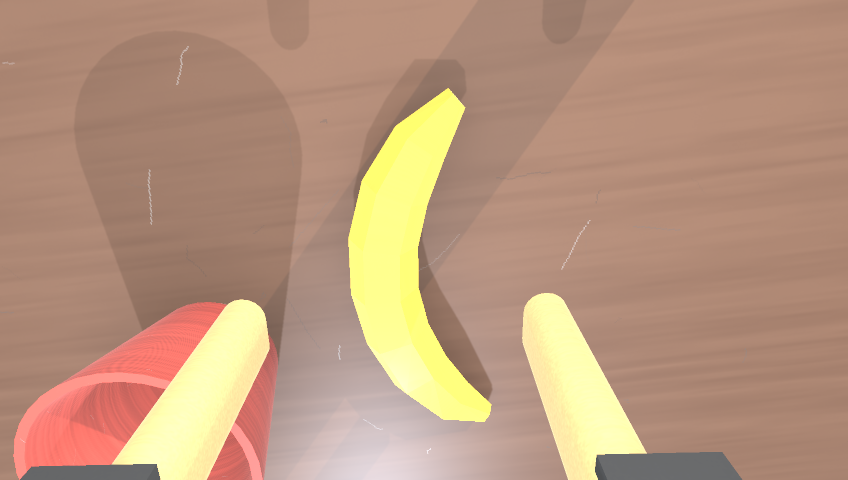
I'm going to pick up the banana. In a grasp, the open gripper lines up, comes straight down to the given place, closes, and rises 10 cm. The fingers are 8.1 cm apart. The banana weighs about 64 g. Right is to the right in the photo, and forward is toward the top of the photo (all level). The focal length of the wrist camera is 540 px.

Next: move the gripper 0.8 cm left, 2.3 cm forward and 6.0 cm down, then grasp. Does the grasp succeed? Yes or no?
Yes

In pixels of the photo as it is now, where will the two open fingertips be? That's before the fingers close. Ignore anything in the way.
(281, 206) and (480, 202)

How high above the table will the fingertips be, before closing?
0.7 cm

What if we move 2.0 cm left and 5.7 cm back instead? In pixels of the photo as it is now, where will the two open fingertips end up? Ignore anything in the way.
(228, 470) and (455, 465)

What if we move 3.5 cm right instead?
(379, 328) and (632, 323)
